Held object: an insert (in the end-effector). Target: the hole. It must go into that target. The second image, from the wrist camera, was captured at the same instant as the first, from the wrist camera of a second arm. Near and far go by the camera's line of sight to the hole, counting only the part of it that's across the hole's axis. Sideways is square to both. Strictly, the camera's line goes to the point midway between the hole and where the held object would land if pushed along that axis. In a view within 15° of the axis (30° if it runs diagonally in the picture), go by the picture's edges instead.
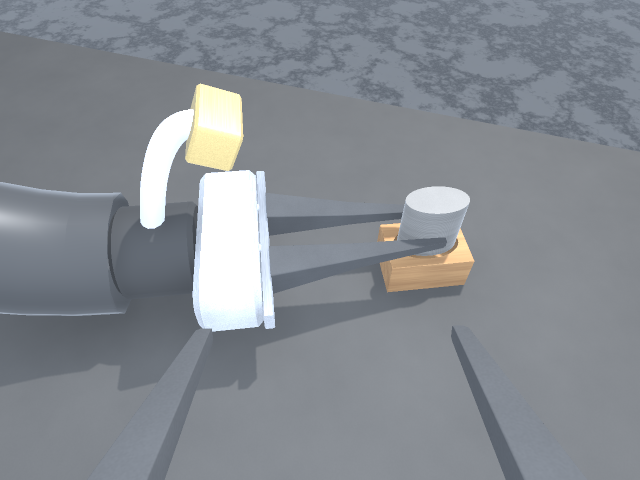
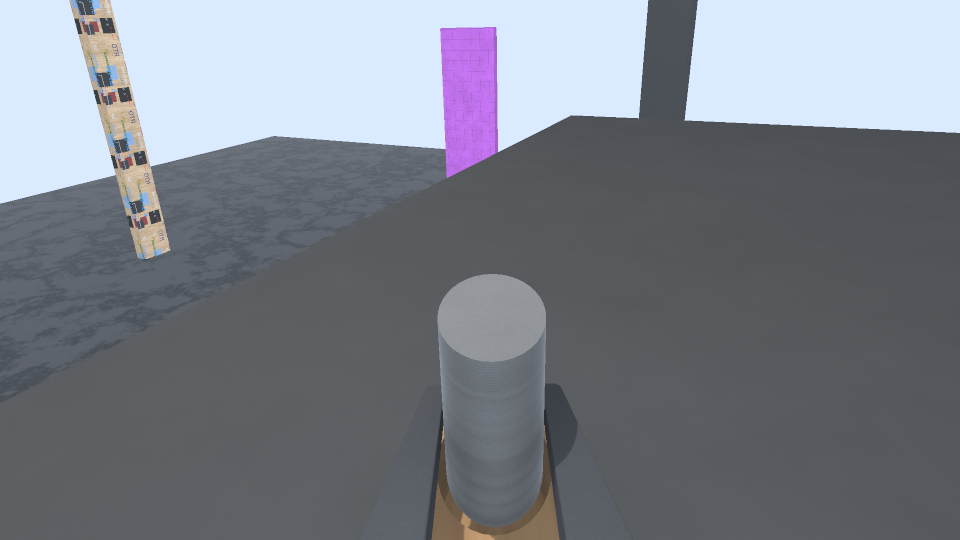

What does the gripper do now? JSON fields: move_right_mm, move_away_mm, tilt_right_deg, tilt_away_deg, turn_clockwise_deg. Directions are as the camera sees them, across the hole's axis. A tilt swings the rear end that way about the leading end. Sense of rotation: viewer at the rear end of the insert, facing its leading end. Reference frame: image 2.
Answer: {"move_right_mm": -0.1, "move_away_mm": 0.3, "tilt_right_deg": 0, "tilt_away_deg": 0, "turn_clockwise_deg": 0}
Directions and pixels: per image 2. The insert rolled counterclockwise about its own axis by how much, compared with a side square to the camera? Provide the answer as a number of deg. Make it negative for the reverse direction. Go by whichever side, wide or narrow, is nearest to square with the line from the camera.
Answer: 0
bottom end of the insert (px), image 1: [425, 242]
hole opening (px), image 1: [425, 242]
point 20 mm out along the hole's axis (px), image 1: [431, 223]
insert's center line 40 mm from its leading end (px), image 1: [437, 202]
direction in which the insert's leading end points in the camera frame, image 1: [-0.02, 0.66, 0.75]
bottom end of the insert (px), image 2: [494, 460]
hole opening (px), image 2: [493, 460]
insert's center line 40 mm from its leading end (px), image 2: [491, 321]
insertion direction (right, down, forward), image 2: [0.02, 0.92, 0.38]
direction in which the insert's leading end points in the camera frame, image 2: [0.02, 0.92, 0.38]
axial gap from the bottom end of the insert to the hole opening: 0.2 mm
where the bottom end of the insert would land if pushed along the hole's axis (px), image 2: [494, 461]
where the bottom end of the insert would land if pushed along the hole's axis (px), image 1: [425, 242]
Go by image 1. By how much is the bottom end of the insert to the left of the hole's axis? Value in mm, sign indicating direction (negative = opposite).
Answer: 0.2
